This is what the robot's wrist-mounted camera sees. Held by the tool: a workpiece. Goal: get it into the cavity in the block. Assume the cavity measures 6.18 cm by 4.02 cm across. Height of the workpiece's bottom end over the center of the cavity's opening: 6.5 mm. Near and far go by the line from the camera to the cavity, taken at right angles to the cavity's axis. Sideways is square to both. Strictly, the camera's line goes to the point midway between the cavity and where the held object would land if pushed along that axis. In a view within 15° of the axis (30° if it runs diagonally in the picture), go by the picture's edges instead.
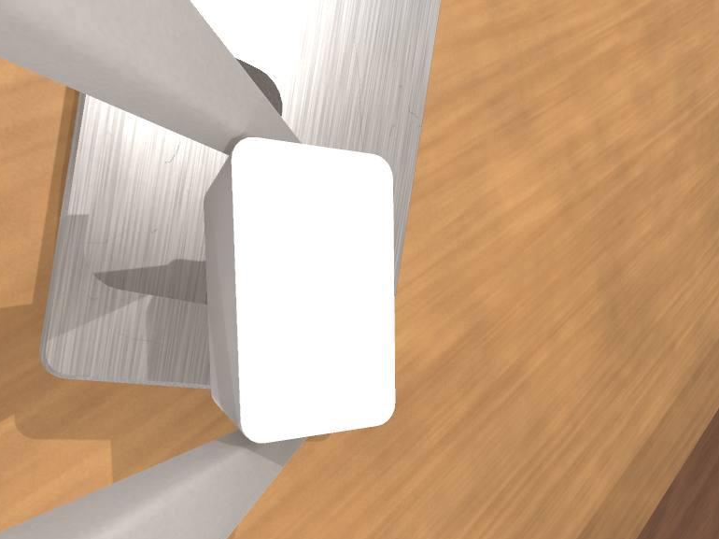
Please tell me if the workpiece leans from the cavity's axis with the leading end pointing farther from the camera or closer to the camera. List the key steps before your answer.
Leading end at [272, 298]
30 mm back along its center line: [318, 293]
If it were straight, that would be at [334, 297]
The difference has a component of 12.5 px closer to the camera
At about 4.57 px/mm, that's 12.5 / 4.57 = 2.7 mm
Its back end leans asin(2.7 / 30) = 5° that way, so its leading end points farther from the camera
Answer: Farther
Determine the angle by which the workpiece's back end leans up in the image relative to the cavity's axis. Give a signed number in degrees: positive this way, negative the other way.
4
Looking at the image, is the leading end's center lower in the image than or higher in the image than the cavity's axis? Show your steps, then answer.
Leading end at [272, 298], cavity at [193, 172]
Gap along the axis ≈ 6.5 mm
Pushed straight in, it lands at [262, 298]
Its miss has a component of 141.8 px down in the image
Scale that way ≈ 4.09 px/mm
Offset = 141.8 / 4.09 = 34.7 mm
Answer: Lower
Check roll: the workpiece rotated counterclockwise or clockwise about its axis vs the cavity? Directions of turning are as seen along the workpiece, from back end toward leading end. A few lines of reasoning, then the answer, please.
Across its leading end, its midline runs from [268, 190] to [275, 402]
Matched to the cavity, that would run from [287, 193] to [256, 402]
So it's rolled about 11° counterclockwise
Answer: Counterclockwise
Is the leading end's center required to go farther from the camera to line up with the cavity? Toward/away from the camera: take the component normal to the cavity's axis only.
No
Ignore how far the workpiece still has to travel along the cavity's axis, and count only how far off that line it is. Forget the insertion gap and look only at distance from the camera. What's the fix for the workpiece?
Move it toward the camera.
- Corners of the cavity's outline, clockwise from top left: [122, 2], [286, 82], [251, 312], [78, 282]
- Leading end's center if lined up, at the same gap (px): [199, 165]
